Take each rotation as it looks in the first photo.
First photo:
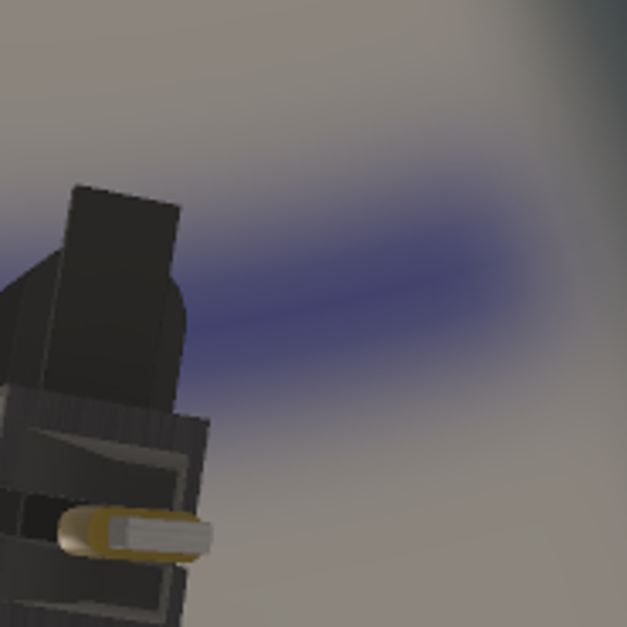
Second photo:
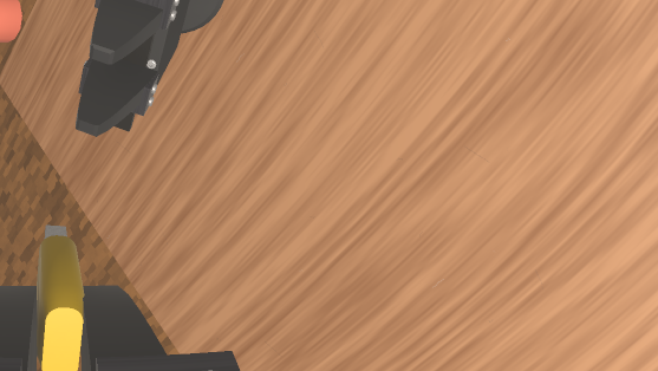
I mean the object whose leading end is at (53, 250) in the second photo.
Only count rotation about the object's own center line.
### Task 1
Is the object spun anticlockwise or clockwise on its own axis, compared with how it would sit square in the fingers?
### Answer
Anticlockwise
